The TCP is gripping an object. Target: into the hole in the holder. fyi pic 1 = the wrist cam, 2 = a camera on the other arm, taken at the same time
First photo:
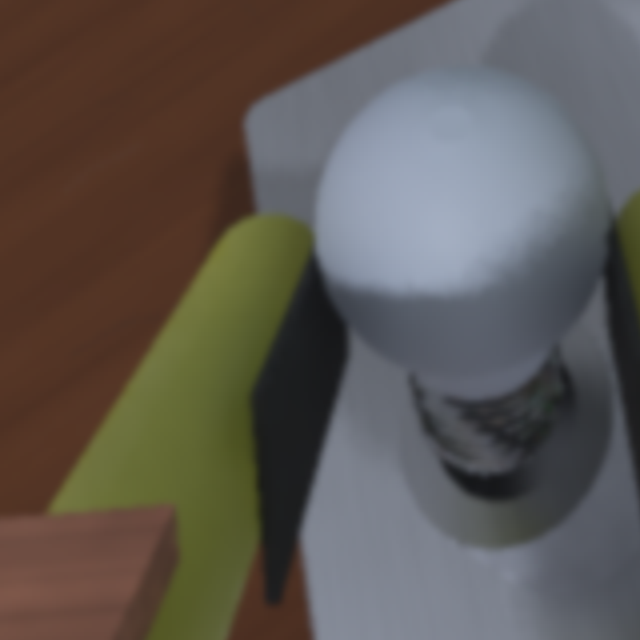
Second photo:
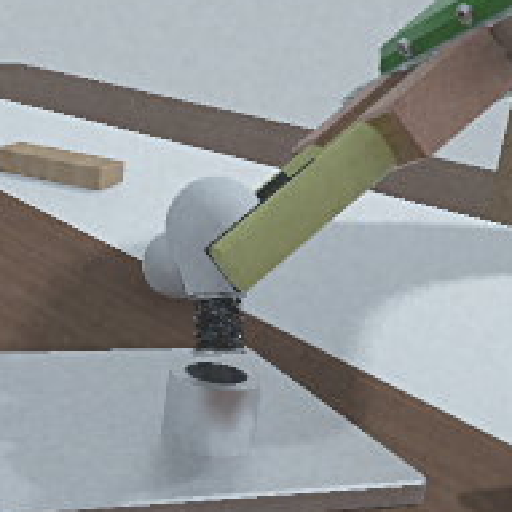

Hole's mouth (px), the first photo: (504, 414)
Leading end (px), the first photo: (489, 399)
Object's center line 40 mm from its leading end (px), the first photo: (451, 130)
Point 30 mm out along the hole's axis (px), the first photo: (368, 289)
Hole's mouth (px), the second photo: (216, 373)
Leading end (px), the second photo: (219, 353)
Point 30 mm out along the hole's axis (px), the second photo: (235, 248)
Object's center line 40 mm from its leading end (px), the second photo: (213, 179)
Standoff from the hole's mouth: 4.7 mm
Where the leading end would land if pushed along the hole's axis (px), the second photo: (216, 372)
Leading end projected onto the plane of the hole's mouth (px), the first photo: (507, 416)
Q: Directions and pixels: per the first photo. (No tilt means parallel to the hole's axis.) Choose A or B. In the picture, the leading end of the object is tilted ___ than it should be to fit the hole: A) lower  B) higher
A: A
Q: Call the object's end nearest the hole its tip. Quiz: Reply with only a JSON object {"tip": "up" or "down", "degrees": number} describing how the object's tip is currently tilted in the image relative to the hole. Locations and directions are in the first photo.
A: {"tip": "down", "degrees": 7.3}
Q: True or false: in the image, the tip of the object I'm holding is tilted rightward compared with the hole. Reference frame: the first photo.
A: False
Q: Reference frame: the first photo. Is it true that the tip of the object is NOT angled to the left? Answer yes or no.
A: no
